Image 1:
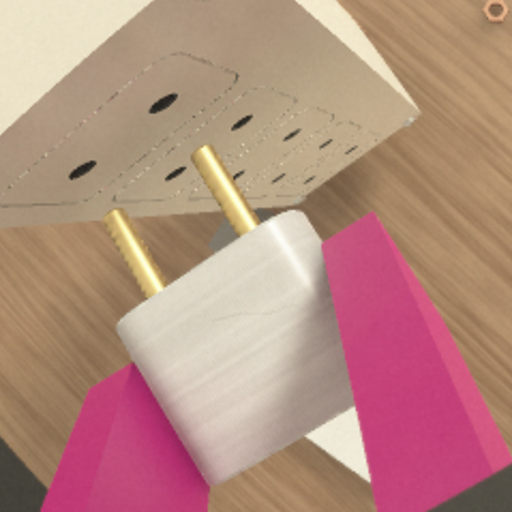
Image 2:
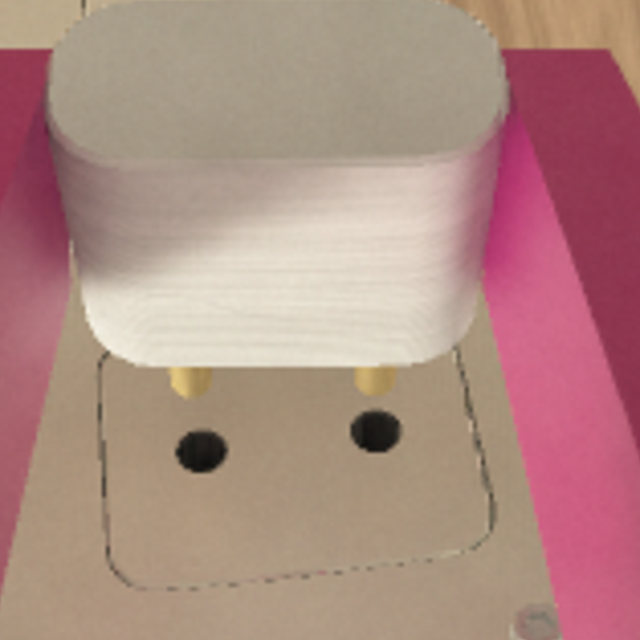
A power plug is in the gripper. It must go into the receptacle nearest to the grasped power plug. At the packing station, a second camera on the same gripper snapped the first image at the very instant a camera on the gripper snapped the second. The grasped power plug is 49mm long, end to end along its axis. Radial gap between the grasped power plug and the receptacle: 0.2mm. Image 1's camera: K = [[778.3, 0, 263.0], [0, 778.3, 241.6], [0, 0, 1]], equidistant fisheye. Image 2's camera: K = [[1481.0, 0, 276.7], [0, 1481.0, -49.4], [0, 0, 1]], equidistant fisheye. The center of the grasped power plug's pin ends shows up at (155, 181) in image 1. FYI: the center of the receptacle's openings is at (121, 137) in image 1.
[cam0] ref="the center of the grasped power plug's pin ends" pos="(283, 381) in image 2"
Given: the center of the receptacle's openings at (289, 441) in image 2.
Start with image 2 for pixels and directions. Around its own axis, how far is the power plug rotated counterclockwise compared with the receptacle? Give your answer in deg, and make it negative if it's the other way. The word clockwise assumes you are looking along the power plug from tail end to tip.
-7
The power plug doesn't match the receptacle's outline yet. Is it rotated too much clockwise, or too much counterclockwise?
It's rotated too much clockwise.
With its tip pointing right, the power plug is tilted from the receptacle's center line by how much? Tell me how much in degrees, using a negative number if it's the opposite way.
-1
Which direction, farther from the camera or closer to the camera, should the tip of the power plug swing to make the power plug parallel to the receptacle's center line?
closer
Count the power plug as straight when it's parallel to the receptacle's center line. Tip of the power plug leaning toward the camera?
No
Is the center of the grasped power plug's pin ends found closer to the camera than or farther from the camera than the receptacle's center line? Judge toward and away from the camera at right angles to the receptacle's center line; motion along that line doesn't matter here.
farther
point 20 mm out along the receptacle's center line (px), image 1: (182, 234)
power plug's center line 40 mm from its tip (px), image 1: (278, 386)
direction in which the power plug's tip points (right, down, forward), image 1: [-0.52, -0.84, 0.17]
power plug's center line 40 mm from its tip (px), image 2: (276, 142)
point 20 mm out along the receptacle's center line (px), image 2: (284, 339)
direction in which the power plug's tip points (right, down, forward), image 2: [0.02, 0.72, 0.69]
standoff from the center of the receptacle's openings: 9.4 mm
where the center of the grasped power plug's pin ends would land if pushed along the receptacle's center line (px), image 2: (285, 427)
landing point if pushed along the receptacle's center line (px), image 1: (127, 137)
